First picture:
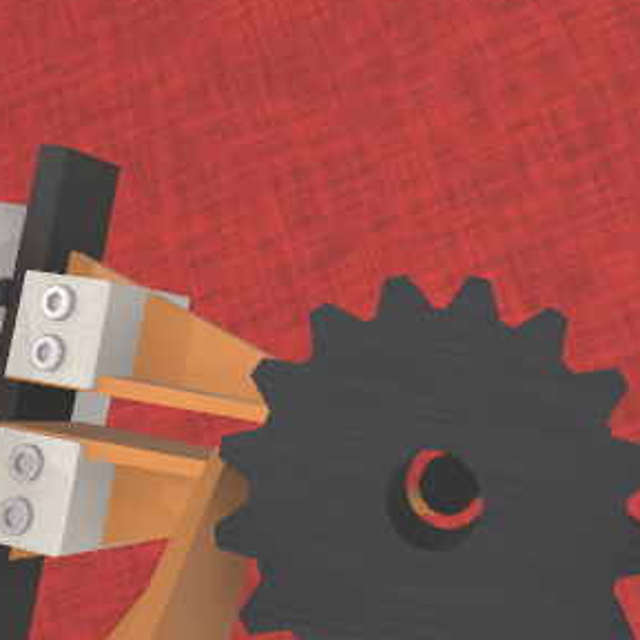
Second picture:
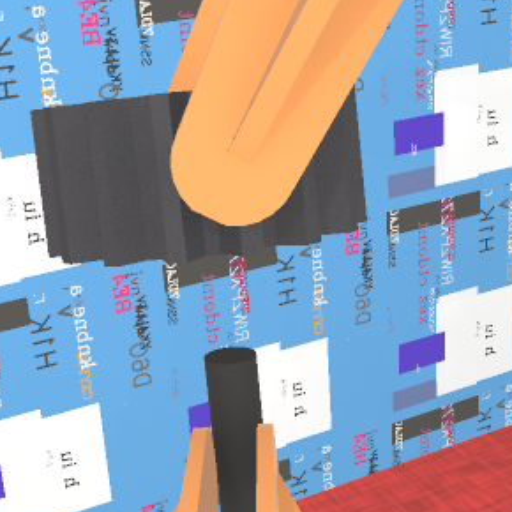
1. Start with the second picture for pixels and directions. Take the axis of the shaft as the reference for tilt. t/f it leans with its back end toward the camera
false
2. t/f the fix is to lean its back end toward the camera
true
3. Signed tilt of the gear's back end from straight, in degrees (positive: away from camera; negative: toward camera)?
+2.9°
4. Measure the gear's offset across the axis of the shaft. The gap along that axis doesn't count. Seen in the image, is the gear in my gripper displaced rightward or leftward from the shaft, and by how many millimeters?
Leftward, 1.5 mm
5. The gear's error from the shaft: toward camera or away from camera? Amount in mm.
Away from camera, 2.1 mm.
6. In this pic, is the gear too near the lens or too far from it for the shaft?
Too far
